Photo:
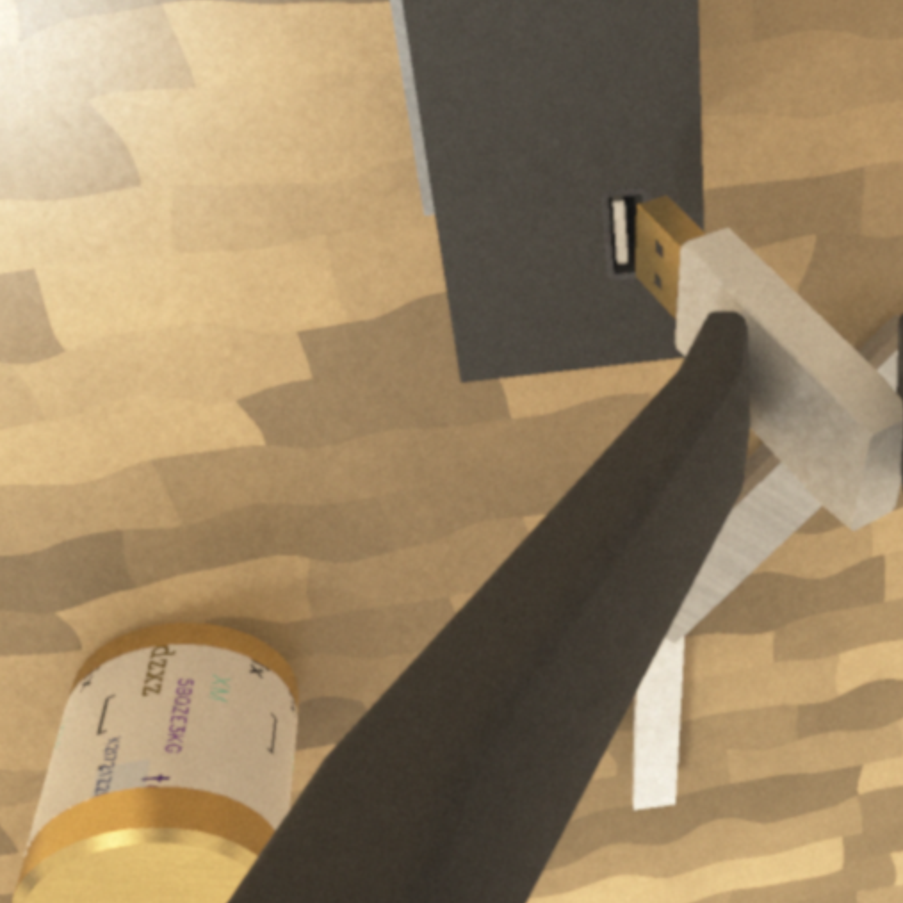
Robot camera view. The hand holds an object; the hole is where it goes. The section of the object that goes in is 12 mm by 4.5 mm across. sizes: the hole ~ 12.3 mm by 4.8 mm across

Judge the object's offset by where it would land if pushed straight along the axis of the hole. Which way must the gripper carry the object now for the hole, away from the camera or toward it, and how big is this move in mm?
Away from the camera, 5.1 mm.
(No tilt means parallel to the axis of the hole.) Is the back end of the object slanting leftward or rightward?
It slants rightward.
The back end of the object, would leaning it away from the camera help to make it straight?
No
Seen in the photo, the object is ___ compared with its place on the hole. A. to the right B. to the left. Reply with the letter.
A
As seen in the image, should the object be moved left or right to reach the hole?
Left
